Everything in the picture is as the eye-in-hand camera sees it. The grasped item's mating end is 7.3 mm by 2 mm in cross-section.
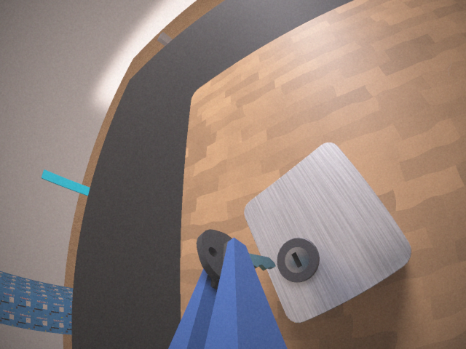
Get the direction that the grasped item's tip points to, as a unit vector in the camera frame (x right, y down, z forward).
[0.65, 0.40, 0.64]
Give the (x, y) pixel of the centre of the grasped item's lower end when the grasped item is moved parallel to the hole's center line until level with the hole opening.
[283, 265]
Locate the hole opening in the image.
[296, 259]
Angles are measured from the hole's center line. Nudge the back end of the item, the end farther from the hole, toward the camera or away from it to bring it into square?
Toward the camera
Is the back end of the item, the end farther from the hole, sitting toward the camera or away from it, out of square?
Away from it
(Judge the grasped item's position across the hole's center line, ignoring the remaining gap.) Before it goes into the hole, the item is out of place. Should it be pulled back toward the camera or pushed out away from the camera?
Pulled back
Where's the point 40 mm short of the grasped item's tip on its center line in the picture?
[211, 254]
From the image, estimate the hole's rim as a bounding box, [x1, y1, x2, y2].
[291, 251, 302, 268]
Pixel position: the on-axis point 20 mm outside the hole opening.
[278, 259]
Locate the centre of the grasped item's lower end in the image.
[273, 265]
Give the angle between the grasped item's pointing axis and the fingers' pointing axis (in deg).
65 deg
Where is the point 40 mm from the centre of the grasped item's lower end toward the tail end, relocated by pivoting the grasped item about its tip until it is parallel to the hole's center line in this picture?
[215, 262]
